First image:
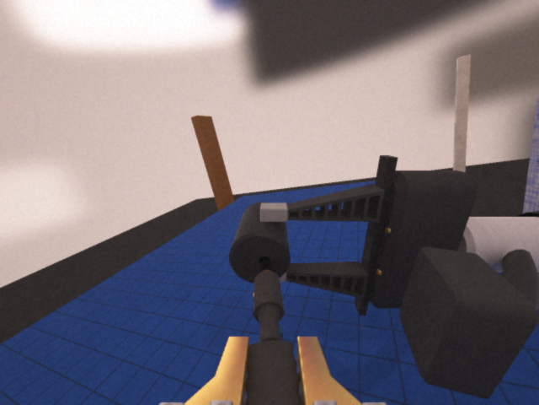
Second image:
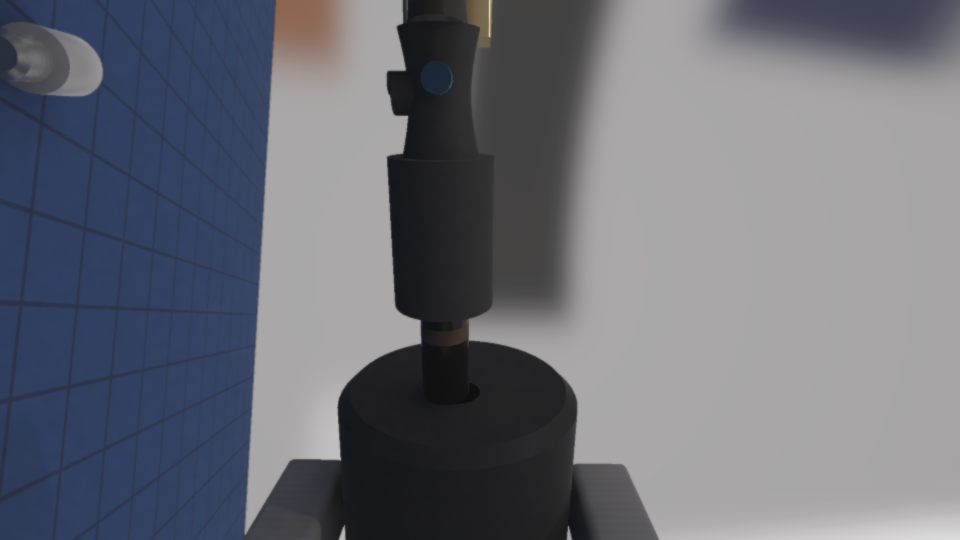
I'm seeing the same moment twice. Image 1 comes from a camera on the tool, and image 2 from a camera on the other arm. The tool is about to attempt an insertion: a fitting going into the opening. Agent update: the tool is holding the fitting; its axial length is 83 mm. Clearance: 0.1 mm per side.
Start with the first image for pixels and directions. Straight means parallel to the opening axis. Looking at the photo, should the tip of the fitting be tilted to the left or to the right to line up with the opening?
To the right.
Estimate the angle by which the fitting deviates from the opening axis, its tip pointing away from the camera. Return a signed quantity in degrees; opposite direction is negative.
-0.7
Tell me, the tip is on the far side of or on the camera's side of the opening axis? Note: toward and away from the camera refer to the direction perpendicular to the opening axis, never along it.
Far side
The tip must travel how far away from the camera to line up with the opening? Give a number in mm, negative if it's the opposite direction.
-2
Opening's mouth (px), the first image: (264, 261)
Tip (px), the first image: (266, 264)
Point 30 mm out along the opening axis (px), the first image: (262, 296)
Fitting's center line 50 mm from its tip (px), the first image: (270, 337)
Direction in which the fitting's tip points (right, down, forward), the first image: [-0.07, -0.36, 0.93]
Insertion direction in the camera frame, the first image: [0.00, -0.34, 0.94]
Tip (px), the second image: (446, 392)
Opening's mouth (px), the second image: (456, 391)
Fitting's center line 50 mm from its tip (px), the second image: (439, 60)
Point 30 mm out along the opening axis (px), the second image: (458, 211)
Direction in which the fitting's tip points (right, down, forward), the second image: [-0.01, 0.95, 0.32]
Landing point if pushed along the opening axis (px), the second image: (446, 394)
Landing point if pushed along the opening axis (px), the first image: (266, 263)
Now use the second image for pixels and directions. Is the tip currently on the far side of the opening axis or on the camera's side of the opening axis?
Camera's side
